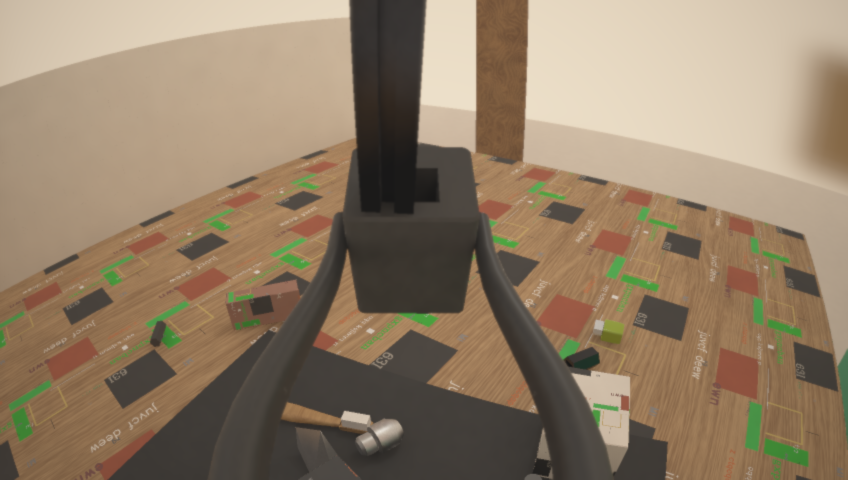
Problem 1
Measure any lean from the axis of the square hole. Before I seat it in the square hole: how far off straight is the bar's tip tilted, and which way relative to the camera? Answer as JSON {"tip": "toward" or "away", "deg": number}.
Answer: {"tip": "away", "deg": 3}

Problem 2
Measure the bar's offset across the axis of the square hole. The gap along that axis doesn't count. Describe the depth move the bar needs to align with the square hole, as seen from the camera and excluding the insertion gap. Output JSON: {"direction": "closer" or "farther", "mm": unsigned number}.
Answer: {"direction": "farther", "mm": 4.8}

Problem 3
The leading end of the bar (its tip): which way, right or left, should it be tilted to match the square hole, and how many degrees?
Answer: Right, 2°

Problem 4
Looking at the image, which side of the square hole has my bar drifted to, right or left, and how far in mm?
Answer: Left, 7.2 mm

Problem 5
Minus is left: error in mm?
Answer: -7.2 mm
